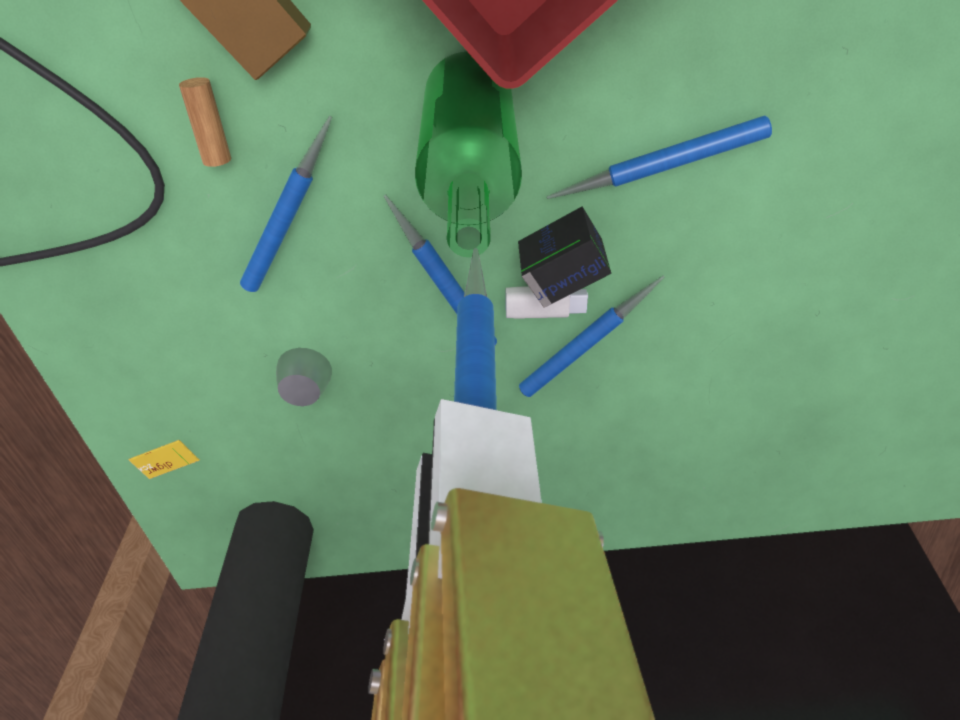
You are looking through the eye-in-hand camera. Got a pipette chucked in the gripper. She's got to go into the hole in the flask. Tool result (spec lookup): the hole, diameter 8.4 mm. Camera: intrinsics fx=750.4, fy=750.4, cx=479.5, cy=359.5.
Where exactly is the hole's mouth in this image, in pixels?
(468, 238)
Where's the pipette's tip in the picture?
(475, 250)
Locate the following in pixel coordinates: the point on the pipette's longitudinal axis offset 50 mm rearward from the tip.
(475, 346)
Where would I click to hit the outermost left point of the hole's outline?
(455, 238)
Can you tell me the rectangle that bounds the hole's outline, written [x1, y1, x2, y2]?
[455, 226, 481, 249]
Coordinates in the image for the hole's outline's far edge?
(468, 249)
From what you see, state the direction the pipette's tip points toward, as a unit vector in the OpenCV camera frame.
[0.00, -0.62, 0.78]
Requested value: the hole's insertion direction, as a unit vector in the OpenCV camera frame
[-0.01, -0.63, 0.78]
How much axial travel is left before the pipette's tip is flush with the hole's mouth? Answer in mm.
4 mm
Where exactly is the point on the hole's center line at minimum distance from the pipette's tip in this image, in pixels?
(468, 244)
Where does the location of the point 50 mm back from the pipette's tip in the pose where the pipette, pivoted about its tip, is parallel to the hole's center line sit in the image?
(477, 347)
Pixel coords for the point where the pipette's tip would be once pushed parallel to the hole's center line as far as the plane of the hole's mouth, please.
(475, 243)
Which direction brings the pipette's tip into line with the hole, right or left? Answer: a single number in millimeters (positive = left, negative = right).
2
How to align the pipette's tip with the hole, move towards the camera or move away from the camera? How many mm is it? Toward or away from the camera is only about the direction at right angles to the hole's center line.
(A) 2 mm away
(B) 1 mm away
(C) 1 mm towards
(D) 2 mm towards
D
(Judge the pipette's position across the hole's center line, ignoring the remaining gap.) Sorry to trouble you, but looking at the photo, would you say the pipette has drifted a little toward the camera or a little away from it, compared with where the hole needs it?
away
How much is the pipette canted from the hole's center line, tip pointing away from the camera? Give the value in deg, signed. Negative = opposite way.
0
